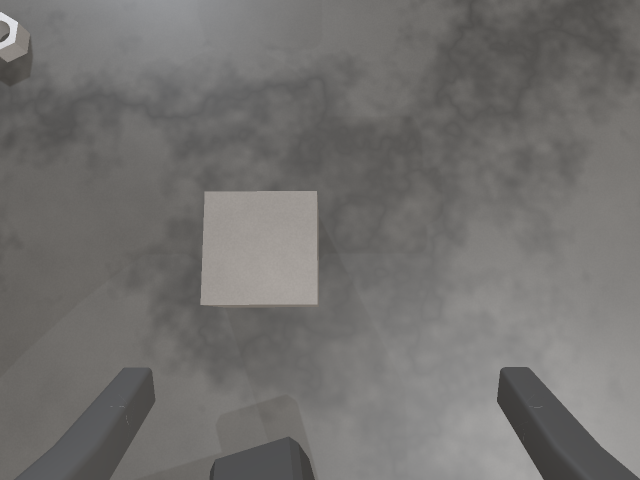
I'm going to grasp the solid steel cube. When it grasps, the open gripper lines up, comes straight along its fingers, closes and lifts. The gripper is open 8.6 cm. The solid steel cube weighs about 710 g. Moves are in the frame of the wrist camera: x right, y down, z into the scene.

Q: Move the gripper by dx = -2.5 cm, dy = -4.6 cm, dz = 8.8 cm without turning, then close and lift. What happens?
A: It's held firmly, and lifts cleanly.

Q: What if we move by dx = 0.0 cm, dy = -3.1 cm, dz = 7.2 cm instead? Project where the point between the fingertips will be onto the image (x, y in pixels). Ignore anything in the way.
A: [323, 254]

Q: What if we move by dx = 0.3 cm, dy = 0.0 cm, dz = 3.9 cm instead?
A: [333, 349]

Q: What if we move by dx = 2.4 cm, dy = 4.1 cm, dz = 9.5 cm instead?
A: [376, 411]

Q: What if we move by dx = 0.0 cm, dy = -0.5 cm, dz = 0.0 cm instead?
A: [325, 365]

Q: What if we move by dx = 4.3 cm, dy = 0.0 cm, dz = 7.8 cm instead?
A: [426, 327]

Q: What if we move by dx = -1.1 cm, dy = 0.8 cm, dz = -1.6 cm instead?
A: [273, 446]
